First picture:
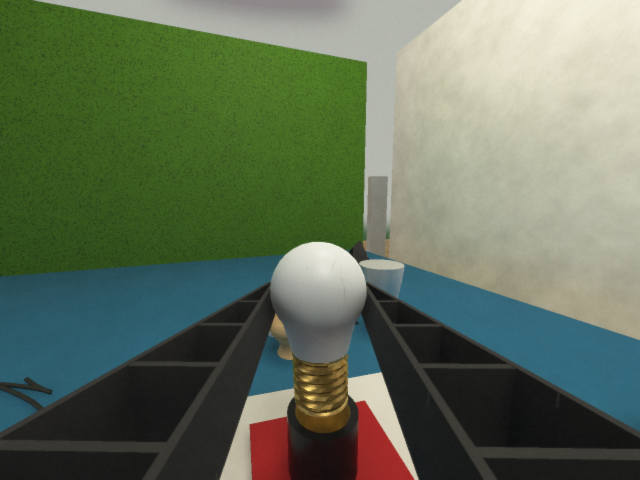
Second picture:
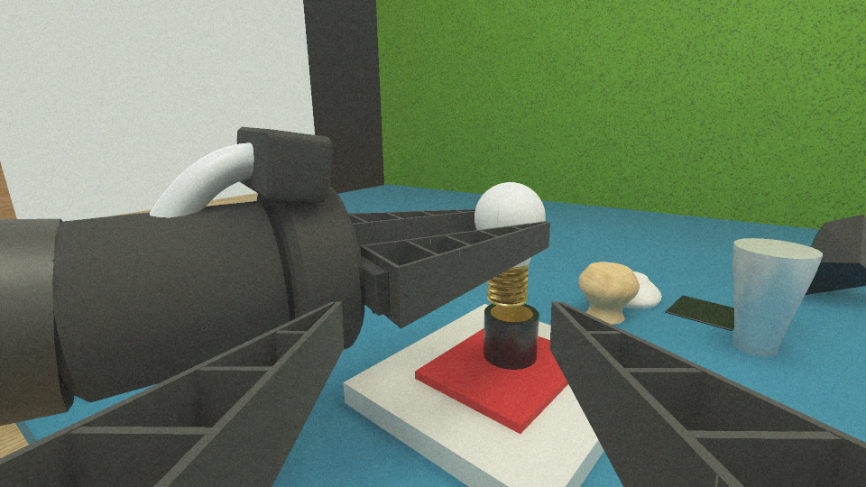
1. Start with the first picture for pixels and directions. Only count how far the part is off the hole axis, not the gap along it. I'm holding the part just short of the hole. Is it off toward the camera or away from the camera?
It's off toward the camera.
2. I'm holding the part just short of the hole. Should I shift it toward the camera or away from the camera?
I should shift it away from the camera.
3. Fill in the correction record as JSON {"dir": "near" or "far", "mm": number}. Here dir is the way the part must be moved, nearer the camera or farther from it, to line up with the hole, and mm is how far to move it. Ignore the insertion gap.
{"dir": "far", "mm": 4}
